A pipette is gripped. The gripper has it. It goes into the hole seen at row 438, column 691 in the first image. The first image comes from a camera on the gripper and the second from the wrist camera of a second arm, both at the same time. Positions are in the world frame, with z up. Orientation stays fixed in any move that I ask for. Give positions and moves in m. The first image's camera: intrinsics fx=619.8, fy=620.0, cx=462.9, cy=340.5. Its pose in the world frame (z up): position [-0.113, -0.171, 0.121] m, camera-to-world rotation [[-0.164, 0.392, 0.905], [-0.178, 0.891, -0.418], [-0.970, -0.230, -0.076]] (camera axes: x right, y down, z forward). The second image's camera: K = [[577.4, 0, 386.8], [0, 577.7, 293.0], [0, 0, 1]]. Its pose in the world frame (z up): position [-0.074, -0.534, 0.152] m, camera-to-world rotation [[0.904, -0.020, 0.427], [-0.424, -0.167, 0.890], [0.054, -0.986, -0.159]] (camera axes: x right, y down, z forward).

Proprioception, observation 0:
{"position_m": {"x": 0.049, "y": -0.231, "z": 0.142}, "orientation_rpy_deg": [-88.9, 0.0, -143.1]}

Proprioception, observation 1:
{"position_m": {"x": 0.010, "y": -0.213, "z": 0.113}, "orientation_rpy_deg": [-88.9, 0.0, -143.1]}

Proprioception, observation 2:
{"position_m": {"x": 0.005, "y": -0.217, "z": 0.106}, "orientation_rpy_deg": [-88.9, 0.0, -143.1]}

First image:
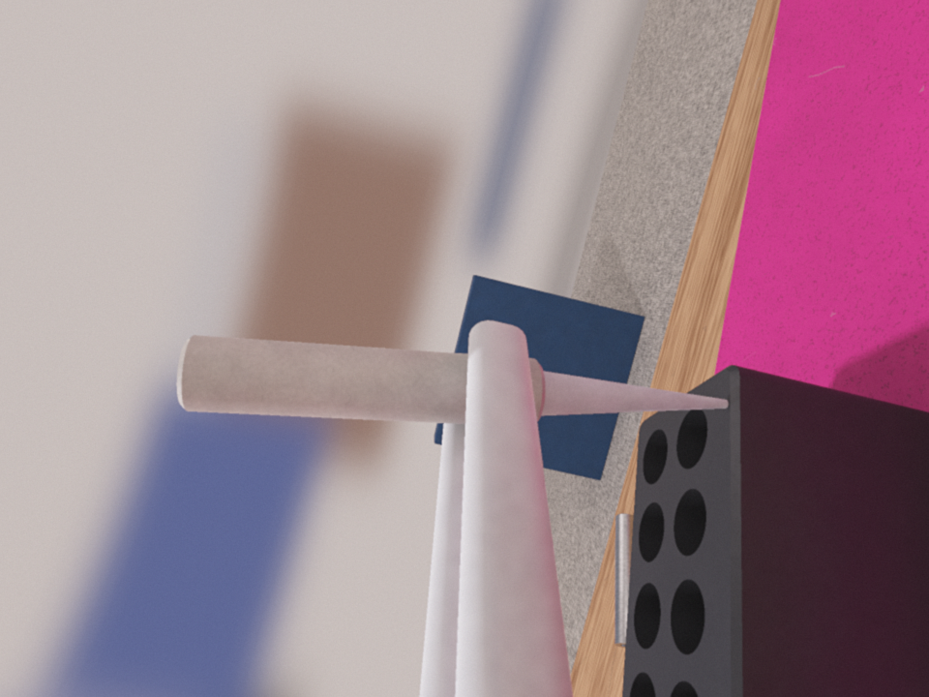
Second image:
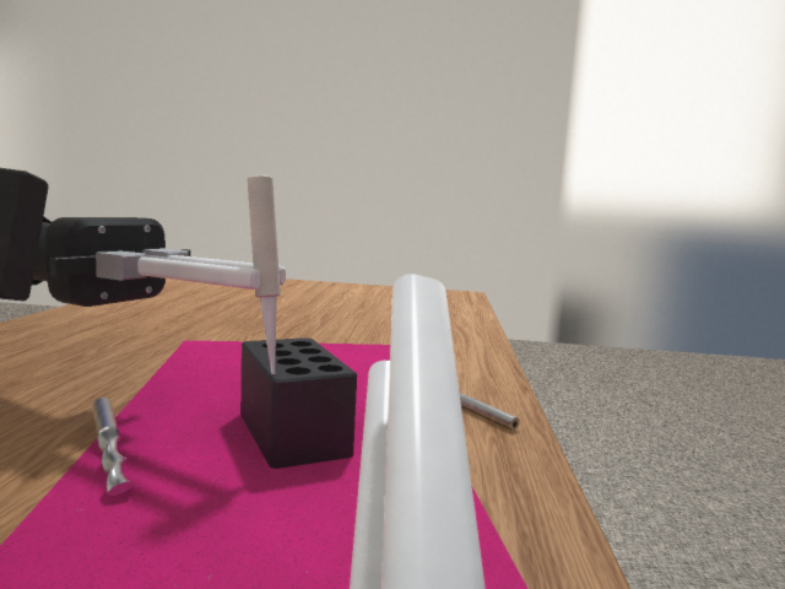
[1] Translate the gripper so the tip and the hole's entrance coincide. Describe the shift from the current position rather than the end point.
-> {"x": 0.015, "y": 0.004, "z": 0.000}
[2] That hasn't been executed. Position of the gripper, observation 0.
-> {"x": 0.049, "y": -0.231, "z": 0.142}
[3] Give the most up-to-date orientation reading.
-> [-88.9, 0.0, -143.1]
